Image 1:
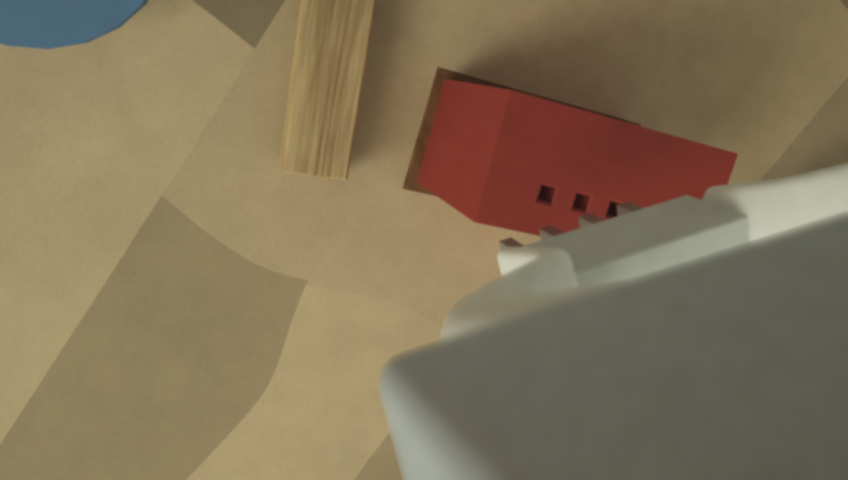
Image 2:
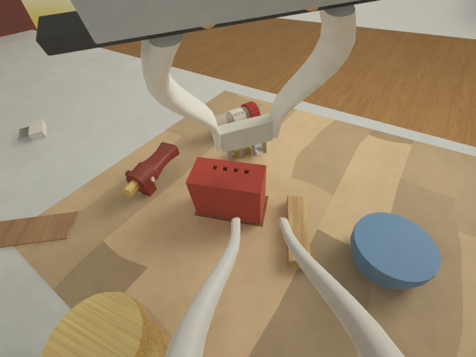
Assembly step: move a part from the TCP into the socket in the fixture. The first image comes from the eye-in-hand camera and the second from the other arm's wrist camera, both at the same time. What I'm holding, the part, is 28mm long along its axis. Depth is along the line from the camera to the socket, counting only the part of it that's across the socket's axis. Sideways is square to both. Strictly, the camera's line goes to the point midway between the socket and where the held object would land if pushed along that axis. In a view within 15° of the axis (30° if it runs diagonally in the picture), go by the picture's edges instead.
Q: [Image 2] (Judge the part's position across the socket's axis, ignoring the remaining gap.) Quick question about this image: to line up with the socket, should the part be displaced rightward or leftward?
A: It should be displaced leftward.

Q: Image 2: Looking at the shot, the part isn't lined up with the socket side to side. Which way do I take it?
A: Left

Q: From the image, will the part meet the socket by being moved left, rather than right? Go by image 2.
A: Yes

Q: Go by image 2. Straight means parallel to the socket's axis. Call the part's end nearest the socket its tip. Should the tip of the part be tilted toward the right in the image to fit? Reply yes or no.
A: no

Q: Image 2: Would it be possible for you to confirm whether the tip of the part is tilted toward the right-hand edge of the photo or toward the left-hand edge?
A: It is tilted toward the right-hand edge.

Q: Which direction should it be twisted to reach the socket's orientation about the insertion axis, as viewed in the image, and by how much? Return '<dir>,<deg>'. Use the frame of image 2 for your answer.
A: clockwise,27

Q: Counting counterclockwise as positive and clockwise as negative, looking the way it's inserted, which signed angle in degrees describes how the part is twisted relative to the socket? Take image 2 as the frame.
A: 27°
